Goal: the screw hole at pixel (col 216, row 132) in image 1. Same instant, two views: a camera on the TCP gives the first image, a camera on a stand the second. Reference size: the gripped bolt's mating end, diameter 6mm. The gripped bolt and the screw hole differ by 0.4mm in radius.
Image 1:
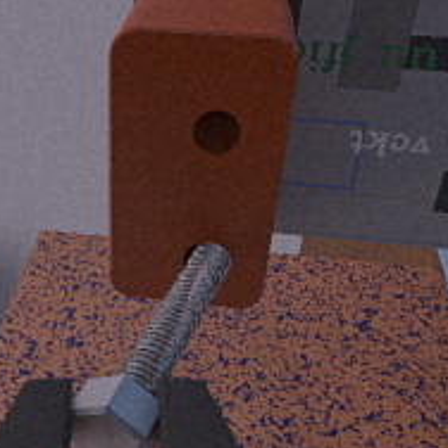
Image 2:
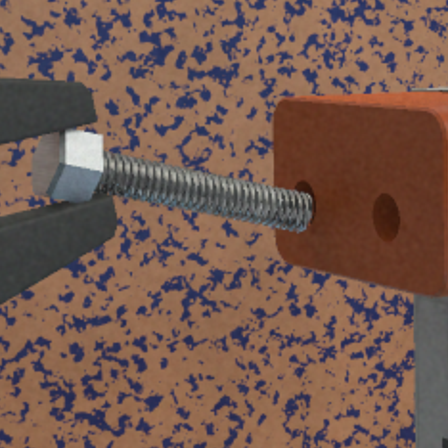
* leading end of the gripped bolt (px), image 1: (212, 257)
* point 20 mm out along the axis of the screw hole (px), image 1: (208, 203)
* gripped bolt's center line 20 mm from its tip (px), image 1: (167, 335)
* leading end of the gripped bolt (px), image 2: (303, 213)
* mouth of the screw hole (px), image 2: (386, 217)
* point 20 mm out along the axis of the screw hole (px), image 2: (255, 230)
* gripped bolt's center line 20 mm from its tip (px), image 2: (180, 188)
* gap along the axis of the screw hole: 0.8 mm
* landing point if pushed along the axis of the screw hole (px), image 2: (308, 212)
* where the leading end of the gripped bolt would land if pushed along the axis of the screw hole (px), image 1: (212, 254)

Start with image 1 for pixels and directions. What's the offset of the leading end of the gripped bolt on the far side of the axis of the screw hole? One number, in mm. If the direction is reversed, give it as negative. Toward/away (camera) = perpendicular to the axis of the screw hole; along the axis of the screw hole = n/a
20.8

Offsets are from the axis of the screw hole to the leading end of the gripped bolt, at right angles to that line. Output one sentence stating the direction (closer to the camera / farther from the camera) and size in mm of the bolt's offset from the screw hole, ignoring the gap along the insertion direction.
The bolt is 20.8 mm farther from the camera.

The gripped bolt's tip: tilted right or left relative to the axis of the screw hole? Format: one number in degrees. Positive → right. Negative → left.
15

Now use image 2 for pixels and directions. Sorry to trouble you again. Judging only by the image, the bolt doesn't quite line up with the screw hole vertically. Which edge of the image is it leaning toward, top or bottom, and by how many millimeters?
Top, 1.7 mm

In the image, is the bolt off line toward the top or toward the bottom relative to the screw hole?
Toward the top

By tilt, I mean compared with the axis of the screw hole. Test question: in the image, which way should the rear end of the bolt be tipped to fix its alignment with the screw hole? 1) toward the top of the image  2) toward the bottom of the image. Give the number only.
2

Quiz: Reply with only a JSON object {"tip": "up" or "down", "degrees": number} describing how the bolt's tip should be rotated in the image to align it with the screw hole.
{"tip": "up", "degrees": 14}
